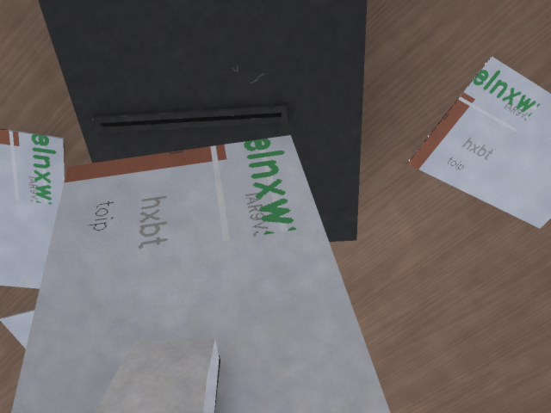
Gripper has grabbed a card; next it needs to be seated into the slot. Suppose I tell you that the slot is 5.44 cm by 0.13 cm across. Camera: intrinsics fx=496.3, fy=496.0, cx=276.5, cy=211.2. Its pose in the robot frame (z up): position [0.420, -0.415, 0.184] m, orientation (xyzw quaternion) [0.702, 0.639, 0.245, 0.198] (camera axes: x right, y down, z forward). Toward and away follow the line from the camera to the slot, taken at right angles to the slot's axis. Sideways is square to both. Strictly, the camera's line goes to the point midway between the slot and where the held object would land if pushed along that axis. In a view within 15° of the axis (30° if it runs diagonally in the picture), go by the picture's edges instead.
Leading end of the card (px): (181, 151)
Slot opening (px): (190, 120)
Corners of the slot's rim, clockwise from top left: (103, 123), (277, 113), (278, 117), (104, 127)
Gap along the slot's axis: 29 mm
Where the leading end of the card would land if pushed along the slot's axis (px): (197, 101)
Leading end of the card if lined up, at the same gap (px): (174, 172)
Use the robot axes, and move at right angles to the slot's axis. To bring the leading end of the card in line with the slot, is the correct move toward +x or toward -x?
+x
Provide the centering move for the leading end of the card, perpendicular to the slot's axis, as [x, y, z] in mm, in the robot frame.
[5.9, -3.0, -0.3]
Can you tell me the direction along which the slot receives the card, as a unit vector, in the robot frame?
[0.00, 0.09, -1.00]
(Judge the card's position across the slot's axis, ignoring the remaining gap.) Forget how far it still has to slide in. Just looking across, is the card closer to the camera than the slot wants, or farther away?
closer
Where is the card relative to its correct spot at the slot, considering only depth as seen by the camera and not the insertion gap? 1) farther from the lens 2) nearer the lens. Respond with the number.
2
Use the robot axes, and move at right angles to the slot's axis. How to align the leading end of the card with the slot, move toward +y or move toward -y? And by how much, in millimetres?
3 mm -y
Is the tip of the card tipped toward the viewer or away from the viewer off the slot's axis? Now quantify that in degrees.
1° toward
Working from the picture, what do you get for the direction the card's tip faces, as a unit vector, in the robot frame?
[-0.10, -0.08, -0.99]
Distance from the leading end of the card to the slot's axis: 7 mm
